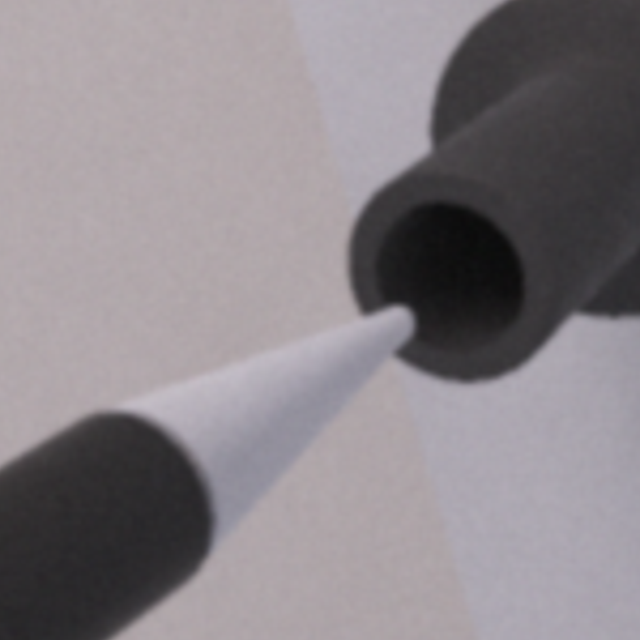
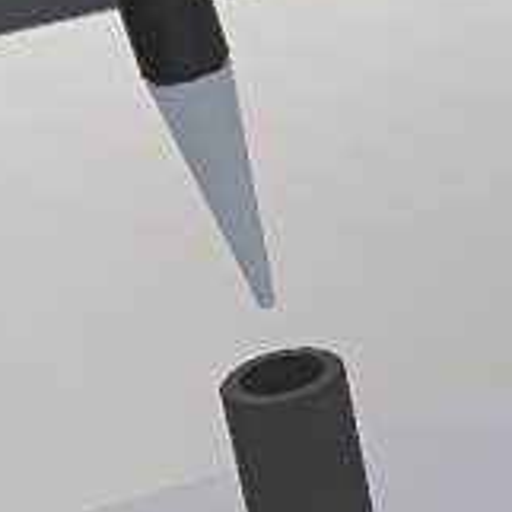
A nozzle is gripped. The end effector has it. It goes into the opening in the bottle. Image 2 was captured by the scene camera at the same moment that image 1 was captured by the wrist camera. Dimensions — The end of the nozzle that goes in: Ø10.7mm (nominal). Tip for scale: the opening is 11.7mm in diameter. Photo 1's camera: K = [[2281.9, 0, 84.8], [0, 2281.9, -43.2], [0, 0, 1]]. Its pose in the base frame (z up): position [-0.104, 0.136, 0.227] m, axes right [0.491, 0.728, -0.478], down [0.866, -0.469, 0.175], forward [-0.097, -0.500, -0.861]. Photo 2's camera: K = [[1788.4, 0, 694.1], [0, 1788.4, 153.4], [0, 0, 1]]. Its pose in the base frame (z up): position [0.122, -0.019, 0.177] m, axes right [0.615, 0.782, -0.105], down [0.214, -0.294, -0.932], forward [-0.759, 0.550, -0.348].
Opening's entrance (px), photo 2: (282, 374)
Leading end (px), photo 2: (268, 305)
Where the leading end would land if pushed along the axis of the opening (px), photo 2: (282, 374)
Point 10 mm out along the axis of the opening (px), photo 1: (401, 319)
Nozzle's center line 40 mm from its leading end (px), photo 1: (73, 540)

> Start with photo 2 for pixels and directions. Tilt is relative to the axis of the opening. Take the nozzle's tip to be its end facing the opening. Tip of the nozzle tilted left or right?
Right

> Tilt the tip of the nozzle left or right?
Left
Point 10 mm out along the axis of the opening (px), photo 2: (268, 307)
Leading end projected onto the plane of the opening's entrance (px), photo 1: (450, 278)
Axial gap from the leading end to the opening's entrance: 10 mm
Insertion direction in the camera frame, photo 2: [0.11, 0.93, 0.35]
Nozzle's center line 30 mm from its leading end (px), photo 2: (197, 96)
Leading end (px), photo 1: (400, 321)

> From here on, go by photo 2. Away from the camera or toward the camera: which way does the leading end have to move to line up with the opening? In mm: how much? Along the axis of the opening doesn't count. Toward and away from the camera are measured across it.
0 mm

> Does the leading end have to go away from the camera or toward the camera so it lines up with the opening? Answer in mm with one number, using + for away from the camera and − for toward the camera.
0
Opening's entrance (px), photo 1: (449, 277)
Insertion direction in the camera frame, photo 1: [0.48, -0.17, 0.86]
